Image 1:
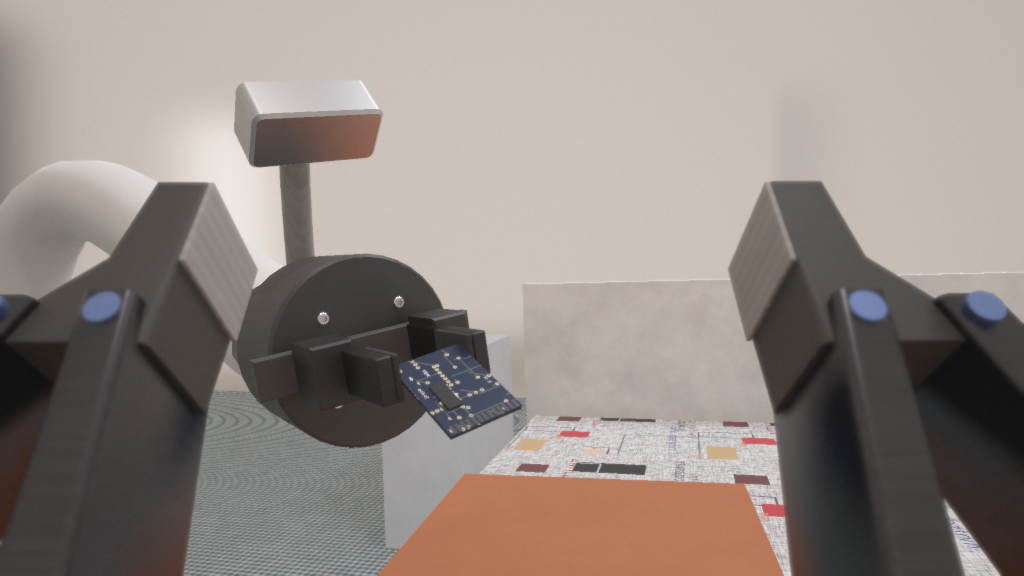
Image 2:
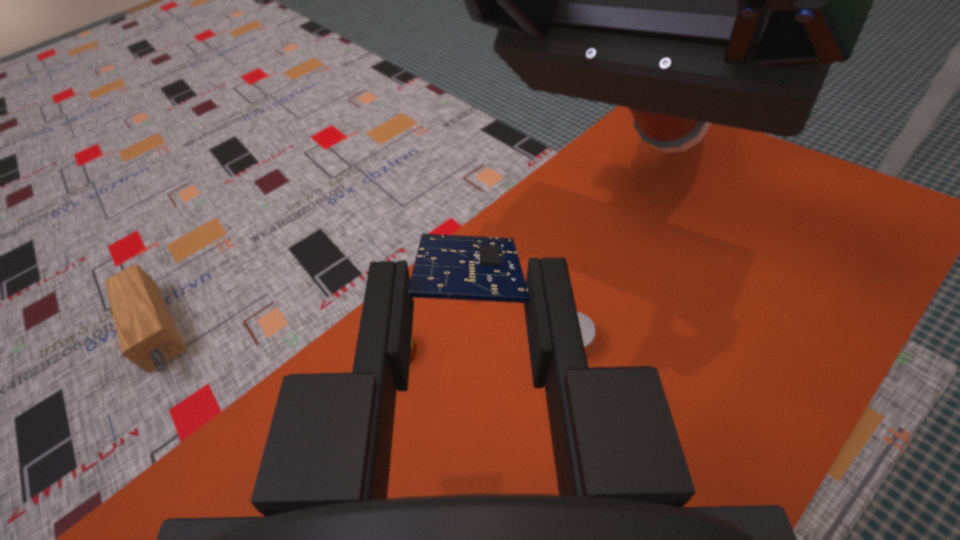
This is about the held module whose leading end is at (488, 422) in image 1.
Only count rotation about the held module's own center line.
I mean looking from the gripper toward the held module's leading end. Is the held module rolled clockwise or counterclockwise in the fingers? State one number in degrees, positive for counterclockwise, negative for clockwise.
-5
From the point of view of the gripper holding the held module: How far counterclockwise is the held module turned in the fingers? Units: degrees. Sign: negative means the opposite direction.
-5
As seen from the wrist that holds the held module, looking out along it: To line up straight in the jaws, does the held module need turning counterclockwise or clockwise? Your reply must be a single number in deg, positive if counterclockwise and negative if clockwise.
5
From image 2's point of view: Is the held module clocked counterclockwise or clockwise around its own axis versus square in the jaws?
clockwise
